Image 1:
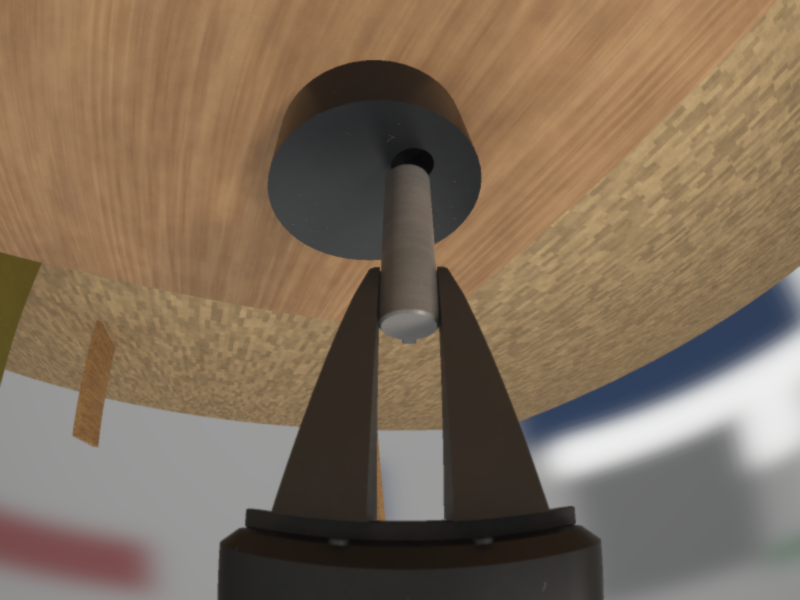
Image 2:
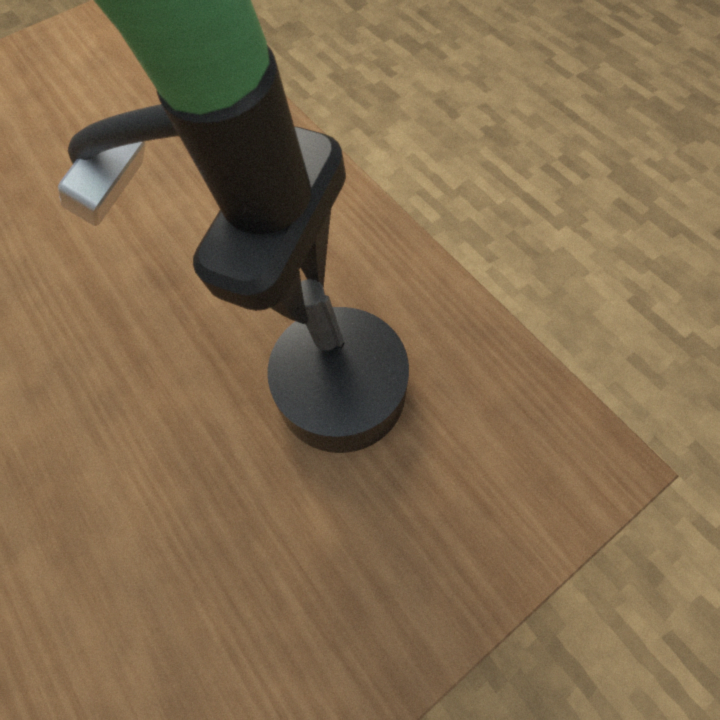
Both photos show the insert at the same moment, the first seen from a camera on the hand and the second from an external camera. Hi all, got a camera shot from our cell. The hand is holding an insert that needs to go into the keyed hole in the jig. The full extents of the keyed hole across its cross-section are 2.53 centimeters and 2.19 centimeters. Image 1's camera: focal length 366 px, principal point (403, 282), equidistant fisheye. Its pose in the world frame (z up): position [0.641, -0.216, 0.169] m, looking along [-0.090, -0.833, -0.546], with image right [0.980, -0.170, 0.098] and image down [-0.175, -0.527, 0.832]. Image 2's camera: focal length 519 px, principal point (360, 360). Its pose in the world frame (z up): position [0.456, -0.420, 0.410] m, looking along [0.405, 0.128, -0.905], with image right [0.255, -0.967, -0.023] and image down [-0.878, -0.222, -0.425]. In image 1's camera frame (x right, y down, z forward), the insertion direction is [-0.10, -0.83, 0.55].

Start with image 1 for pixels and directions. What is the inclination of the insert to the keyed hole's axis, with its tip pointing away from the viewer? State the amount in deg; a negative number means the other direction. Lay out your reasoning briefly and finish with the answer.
If it were straight, the insert would be seen about 41° from end-on
It's seen about 39° from end-on
Its back end leans 41 - 39 = 2° toward the viewer, so its tip points away from the viewer
Answer: 2
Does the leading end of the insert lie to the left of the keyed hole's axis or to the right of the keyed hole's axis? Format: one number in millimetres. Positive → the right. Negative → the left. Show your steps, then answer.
Tip at (407, 180), keyed hole at (412, 165)
Gap along the axis ≈ 9.7 mm
Pushed straight in, it lands at (405, 168)
Its miss has a component of 7.8 px to the left
Scale that way ≈ 1.99 px/mm
Offset = 7.8 / 1.99 = 3.9 mm
Answer: -3.9
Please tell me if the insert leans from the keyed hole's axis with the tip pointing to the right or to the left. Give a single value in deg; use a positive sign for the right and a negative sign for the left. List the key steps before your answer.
Tip at (407, 180)
50 mm back along its center line: (408, 260)
If it were straight, that would be at (420, 263)
The difference has a component of 11.5 px to the left
At about 2.51 px/mm, that's 11.5 / 2.51 = 4.6 mm
Its back end leans asin(4.6 / 50) = 5° that way, so its tip points to the right
Answer: 5
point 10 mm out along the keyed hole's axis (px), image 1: (415, 178)
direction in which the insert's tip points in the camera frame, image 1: [0.00, -0.81, 0.58]
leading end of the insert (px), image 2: (326, 338)
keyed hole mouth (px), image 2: (327, 339)
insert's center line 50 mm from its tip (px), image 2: (316, 311)
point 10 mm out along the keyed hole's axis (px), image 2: (326, 334)
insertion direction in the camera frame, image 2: [0.02, 0.42, 0.91]
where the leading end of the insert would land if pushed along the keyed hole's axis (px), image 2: (327, 344)
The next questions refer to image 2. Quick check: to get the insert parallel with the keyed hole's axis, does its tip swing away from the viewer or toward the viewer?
toward
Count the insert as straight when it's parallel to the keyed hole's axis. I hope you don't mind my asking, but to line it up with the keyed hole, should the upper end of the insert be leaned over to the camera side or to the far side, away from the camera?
Far side
